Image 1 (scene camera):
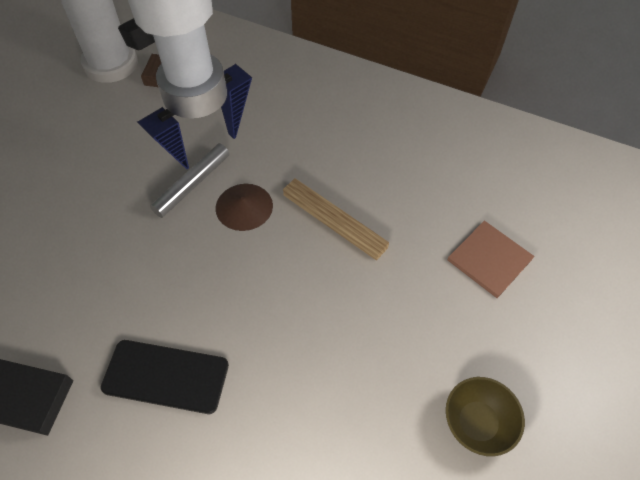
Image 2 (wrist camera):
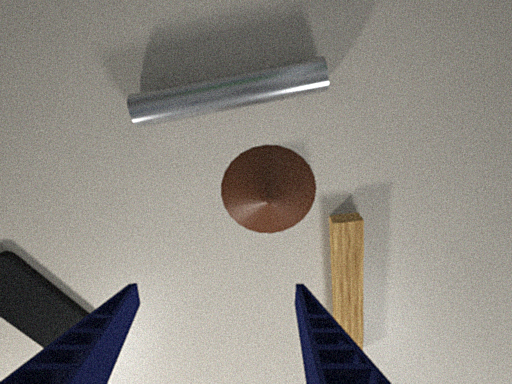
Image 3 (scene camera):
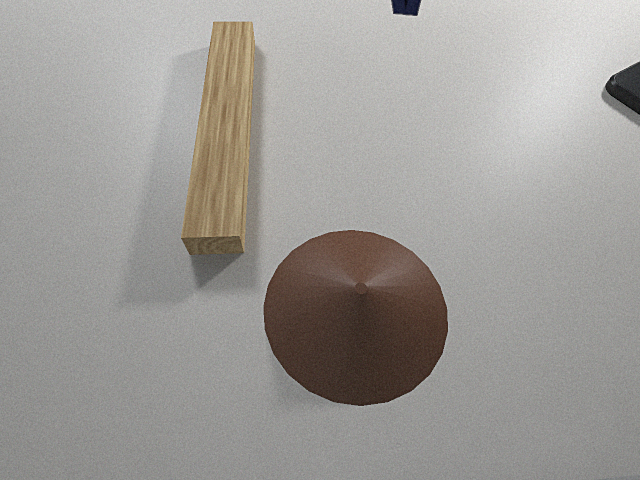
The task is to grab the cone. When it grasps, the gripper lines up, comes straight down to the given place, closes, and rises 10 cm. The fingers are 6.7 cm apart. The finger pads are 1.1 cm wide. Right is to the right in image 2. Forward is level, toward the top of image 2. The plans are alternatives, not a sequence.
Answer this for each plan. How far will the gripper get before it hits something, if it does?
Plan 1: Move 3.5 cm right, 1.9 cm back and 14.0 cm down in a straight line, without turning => About 13.7 cm
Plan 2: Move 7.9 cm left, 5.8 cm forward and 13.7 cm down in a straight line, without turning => About 14.9 cm
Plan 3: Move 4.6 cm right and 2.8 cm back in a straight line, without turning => All the way
